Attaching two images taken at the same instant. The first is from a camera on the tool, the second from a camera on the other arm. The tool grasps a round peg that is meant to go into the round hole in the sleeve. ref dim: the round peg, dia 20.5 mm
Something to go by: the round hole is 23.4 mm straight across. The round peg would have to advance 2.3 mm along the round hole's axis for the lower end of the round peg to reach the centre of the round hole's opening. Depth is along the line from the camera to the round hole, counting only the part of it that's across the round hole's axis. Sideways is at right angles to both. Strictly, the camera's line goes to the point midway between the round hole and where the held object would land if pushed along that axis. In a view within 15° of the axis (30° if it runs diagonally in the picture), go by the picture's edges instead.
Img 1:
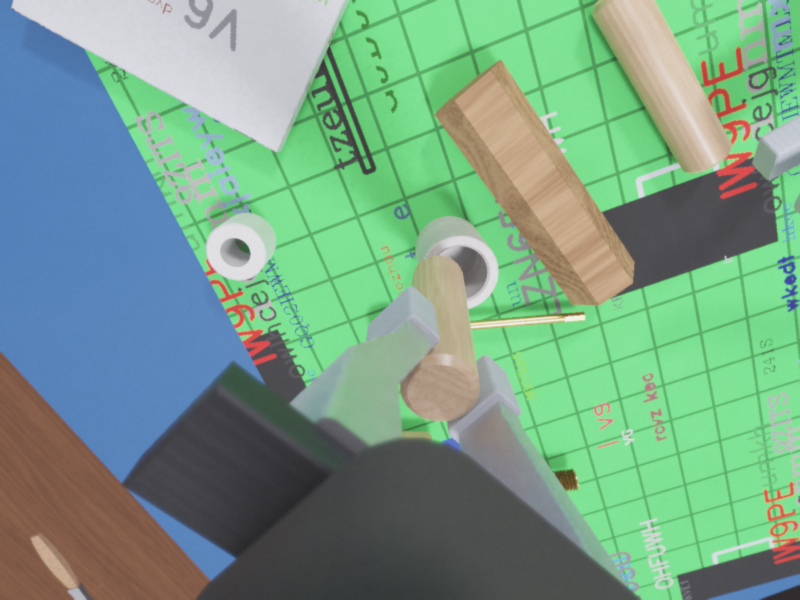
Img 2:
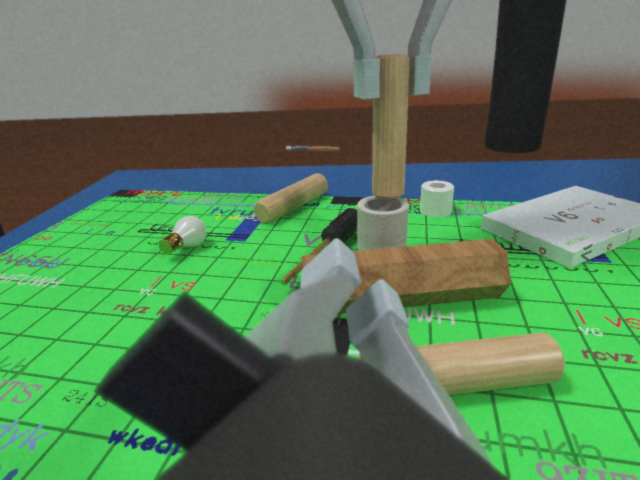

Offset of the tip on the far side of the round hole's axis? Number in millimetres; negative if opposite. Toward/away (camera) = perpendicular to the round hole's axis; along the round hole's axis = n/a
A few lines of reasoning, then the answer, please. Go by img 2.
Img 2: tip at [387, 195], round hole at [382, 203]
Img 1: tip at [437, 278], round hole at [459, 274]
Let g be the gap along the axis, d the offset away from img 2's camera, and s the offset to the right in img 2
s ≈ 3.0 mm
In img 2 it looks 5.3 mm out along the axis: 0.93 g + 0.37 d = 5.3
In img 1 it looks -8.6 mm across the axis (right is positive): -1.0 d = -8.6
Solving: g = 2.3 mm, d = 8.6 mm
=> 8.6
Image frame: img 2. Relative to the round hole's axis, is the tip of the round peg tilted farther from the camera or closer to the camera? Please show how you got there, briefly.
If it were straight, the round peg would be seen about 69° from end-on
It's seen about 75° from end-on
Its rear end leans 75 - 69 = 6° farther from the camera, so its tip points closer to the camera
=> closer
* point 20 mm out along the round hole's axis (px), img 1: [466, 290]
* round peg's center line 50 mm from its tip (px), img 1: [438, 334]
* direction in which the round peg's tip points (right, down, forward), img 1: [0.06, -0.39, 0.92]
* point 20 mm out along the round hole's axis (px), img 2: [383, 173]
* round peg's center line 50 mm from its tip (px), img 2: [390, 115]
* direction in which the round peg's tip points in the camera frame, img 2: [0.03, 0.93, 0.36]
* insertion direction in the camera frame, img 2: [0.05, 0.89, 0.45]
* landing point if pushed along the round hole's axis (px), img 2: [387, 198]
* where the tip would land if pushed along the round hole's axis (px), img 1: [437, 276]
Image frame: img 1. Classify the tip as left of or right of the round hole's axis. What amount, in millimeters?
left, 8.8 mm
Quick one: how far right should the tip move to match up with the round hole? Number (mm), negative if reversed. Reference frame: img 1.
8.8
